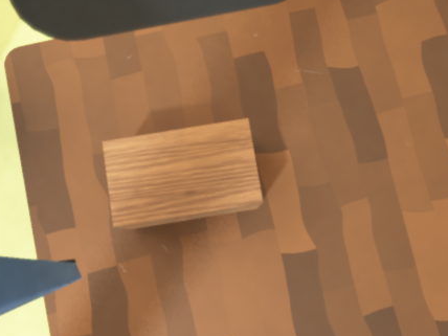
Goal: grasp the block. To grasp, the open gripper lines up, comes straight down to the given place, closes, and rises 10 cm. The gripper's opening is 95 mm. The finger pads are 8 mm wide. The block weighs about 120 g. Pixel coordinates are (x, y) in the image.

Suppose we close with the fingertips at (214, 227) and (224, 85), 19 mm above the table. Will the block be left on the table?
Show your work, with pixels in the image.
Way in: clear.
The fingers overlap it by 23 mm from their tips.
Width at the pads: 56 mm
Once gripped, the pads press on it about 20° from head-on.
Weight: about 120 g
Center of mass: (185, 177), 21 mm horizontally from the middle of where it's gripped
The pads can hold that.
Answer: No
